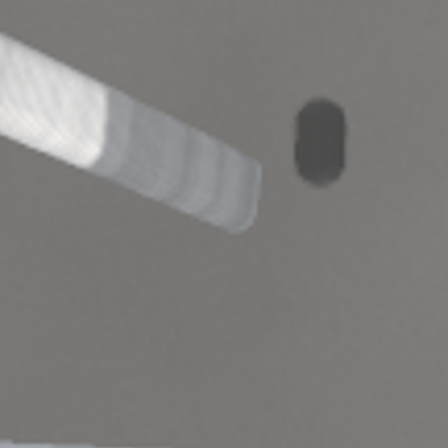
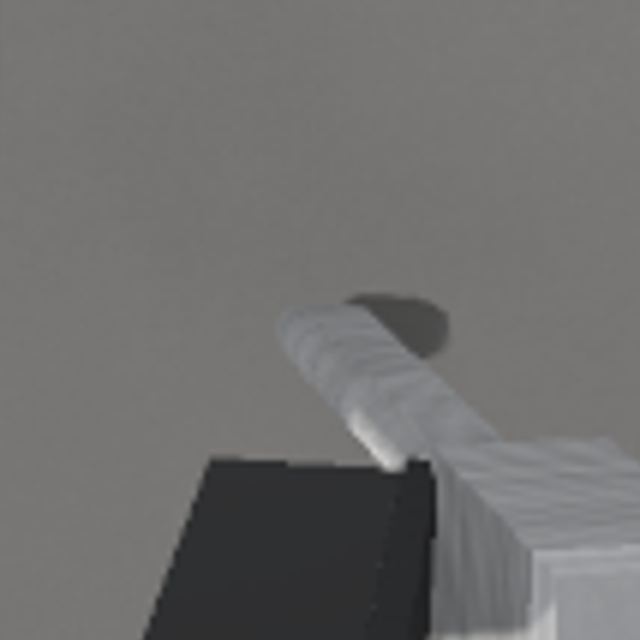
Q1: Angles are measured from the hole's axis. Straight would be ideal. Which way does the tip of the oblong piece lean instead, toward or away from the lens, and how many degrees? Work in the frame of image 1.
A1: Toward the lens, 8°
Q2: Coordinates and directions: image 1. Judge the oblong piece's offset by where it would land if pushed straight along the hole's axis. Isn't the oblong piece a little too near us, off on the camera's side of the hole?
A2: No
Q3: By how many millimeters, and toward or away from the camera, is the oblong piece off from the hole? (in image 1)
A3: 5 mm away from the camera.
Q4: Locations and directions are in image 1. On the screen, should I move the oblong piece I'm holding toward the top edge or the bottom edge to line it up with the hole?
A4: top
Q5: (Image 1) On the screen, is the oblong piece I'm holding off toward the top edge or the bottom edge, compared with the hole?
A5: bottom
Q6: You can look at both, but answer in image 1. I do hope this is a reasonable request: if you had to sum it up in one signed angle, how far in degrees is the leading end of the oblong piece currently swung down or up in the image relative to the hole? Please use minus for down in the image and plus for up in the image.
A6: -20°
